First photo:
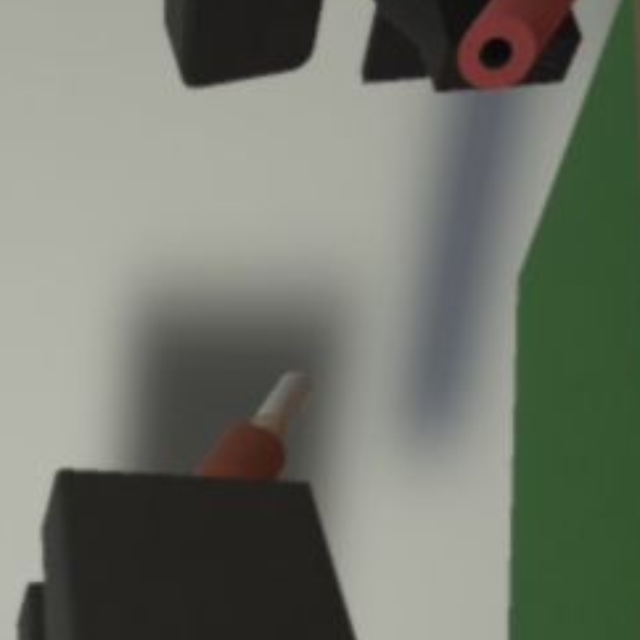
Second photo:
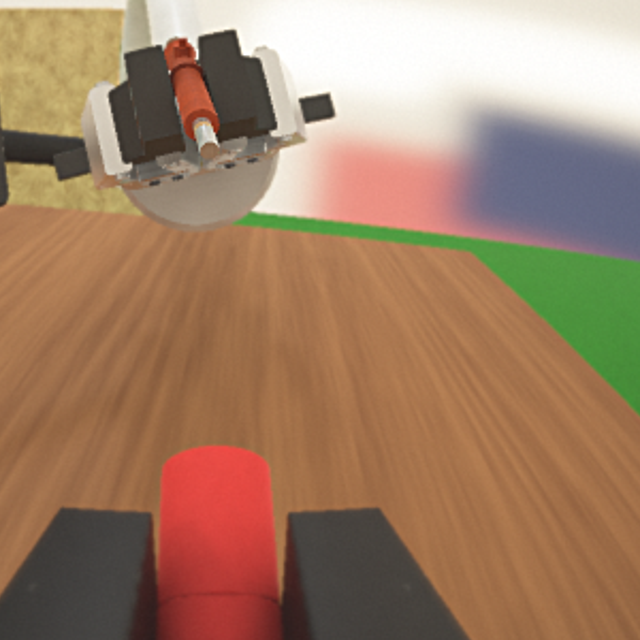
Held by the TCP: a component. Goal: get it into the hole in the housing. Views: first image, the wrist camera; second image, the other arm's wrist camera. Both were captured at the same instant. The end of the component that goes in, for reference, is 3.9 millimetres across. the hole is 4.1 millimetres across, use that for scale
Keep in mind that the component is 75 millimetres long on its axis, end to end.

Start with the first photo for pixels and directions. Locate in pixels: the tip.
(297, 385)
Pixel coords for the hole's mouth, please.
(495, 53)
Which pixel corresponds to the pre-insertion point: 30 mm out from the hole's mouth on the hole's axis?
(406, 177)
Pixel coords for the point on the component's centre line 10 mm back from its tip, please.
(261, 438)
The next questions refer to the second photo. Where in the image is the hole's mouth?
(215, 474)
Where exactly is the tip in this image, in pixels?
(209, 150)
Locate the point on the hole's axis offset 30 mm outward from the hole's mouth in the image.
(212, 267)
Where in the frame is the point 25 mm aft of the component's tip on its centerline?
(194, 104)
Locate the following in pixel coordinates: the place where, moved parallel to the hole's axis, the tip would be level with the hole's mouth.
(215, 493)
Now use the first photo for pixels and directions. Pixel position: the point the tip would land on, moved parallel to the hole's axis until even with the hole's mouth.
(524, 59)
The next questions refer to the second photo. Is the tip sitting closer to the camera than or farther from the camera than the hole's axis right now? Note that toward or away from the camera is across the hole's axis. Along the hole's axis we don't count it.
farther
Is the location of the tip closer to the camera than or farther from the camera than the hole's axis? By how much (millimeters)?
4 mm farther
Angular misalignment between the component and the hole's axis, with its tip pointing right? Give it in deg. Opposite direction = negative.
+8
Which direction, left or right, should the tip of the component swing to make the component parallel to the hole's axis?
left
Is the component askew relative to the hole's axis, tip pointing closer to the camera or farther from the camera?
closer
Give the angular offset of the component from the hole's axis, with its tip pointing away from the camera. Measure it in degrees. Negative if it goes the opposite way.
-2
